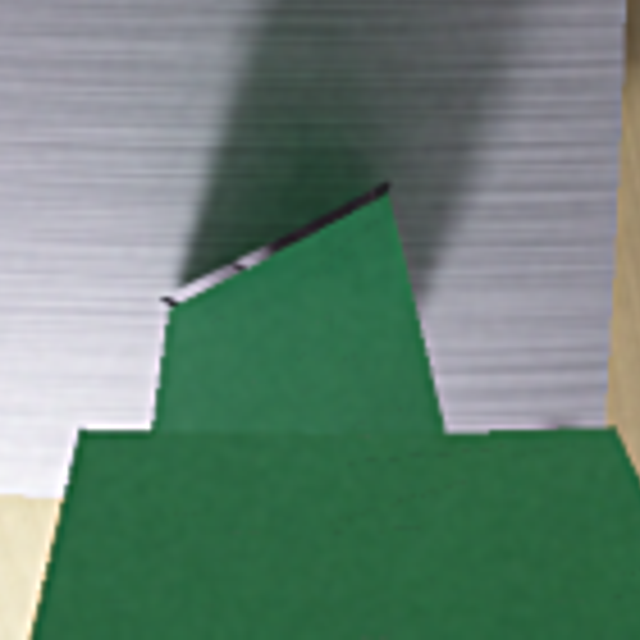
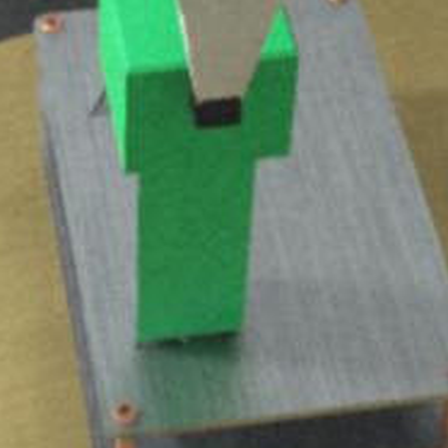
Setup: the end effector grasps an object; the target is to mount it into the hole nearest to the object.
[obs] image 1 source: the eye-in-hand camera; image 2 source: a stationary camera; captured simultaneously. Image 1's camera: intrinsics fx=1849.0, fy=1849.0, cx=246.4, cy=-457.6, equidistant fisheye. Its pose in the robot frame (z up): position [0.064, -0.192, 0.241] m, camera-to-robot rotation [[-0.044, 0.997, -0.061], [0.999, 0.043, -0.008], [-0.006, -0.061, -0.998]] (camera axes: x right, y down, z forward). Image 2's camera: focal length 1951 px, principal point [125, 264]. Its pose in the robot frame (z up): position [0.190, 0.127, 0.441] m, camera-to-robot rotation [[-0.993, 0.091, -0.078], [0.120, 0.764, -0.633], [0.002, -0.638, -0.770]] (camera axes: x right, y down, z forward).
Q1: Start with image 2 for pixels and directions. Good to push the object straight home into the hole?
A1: Yes. It's lined up and straight, so guide it straight in.
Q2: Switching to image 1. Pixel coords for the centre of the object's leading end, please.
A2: [312, 310]
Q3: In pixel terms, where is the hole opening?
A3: [311, 302]
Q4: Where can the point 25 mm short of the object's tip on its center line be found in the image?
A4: [320, 396]
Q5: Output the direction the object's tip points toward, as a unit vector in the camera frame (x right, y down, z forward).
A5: [0.01, 0.06, 1.00]
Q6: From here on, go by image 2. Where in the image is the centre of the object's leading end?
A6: [184, 311]
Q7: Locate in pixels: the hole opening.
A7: [184, 316]
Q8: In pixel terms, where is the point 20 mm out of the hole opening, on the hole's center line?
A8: [186, 267]
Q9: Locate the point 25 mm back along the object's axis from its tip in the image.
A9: [187, 249]
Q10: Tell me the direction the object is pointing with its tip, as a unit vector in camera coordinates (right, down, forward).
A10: [0.00, 0.64, 0.77]
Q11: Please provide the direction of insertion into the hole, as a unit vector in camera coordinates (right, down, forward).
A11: [0.00, 0.64, 0.77]
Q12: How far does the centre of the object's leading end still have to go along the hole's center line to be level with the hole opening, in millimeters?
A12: 2.4 mm
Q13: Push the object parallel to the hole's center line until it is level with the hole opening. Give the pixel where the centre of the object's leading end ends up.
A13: [184, 317]
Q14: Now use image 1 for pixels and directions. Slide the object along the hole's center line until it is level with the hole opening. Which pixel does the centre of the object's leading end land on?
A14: [312, 303]
